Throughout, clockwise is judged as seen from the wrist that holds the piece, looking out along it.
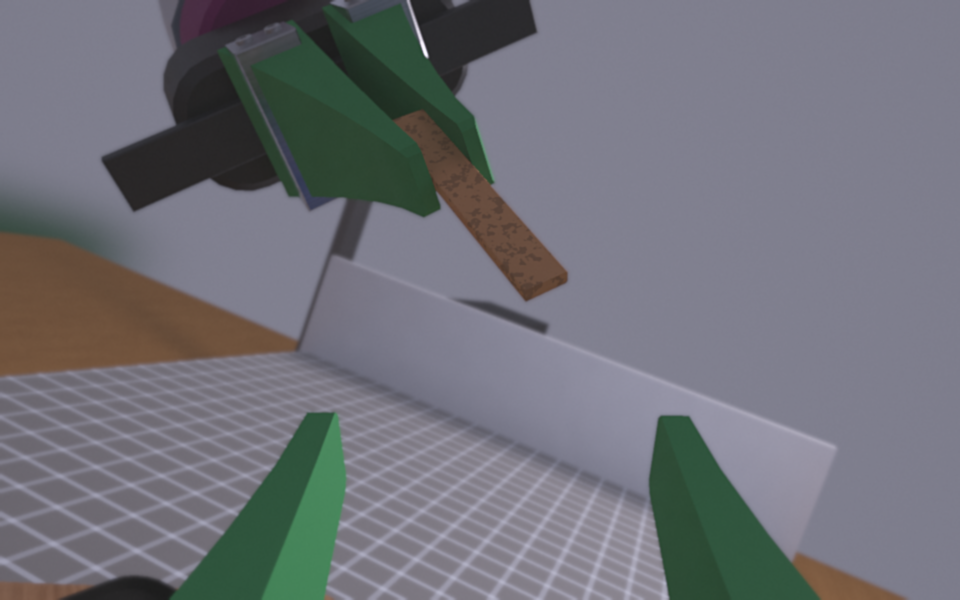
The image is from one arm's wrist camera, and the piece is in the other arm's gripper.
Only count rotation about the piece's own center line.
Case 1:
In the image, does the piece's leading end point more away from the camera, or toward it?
Toward
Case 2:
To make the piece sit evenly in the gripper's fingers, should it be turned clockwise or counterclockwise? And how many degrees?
Clockwise, 5°
